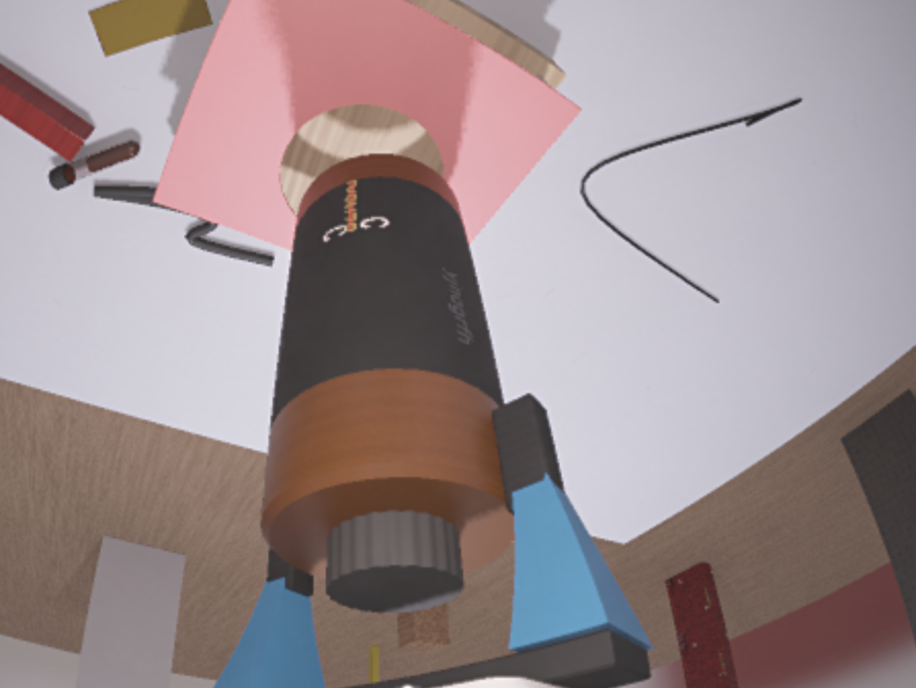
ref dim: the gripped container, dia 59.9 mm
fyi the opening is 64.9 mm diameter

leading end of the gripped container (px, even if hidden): (378, 222)
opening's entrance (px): (361, 178)
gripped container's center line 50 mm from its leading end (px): (383, 313)
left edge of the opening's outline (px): (280, 183)
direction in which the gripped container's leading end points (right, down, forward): [-0.01, -0.81, 0.59]
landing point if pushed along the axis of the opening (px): (377, 189)
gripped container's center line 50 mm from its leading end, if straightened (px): (383, 313)
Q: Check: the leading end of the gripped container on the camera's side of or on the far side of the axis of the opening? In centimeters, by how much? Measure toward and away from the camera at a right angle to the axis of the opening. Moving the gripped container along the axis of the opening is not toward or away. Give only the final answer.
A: far side, 0.52 cm
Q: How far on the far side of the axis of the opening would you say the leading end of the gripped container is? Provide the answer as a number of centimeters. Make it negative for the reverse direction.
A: 0.52
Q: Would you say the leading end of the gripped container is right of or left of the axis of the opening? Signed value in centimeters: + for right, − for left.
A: 0.59
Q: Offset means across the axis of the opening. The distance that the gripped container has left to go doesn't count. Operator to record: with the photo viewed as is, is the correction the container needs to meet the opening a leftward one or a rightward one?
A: Leftward
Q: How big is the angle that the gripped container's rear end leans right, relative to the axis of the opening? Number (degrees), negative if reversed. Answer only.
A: 0
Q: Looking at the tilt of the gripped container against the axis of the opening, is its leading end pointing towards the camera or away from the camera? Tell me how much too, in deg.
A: 0°
